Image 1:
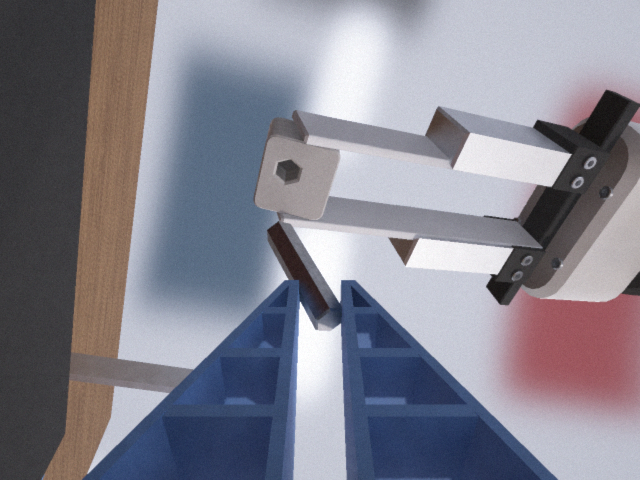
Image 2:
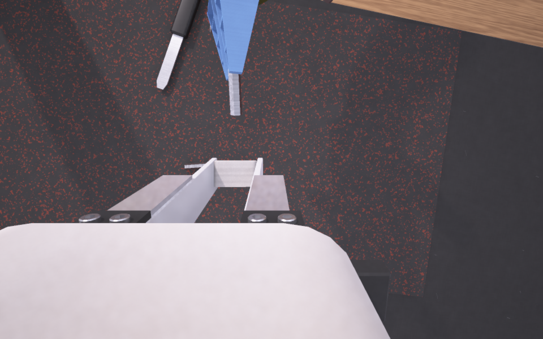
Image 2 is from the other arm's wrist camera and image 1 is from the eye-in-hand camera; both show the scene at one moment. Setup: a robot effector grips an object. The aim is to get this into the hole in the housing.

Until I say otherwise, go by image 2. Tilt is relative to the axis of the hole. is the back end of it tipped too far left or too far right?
left
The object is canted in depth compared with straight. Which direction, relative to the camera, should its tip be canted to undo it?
Toward the camera
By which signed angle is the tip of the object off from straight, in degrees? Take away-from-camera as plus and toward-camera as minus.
+24°
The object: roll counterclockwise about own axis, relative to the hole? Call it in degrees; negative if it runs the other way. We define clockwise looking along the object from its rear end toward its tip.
17
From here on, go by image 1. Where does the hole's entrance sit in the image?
(287, 171)
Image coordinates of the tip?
(278, 231)
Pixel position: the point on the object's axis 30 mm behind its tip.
(324, 310)
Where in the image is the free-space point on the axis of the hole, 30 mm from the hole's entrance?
(281, 220)
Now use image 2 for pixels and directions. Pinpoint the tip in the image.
(236, 115)
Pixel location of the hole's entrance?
(241, 161)
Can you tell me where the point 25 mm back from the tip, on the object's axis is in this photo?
(234, 75)
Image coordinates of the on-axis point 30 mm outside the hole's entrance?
(240, 116)
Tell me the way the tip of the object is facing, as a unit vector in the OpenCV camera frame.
[0.00, 0.92, 0.38]
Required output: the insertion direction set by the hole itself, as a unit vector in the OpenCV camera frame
[0.01, 1.00, -0.03]
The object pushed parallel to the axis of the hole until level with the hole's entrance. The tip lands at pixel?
(236, 161)
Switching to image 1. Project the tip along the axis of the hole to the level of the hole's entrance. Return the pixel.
(285, 179)
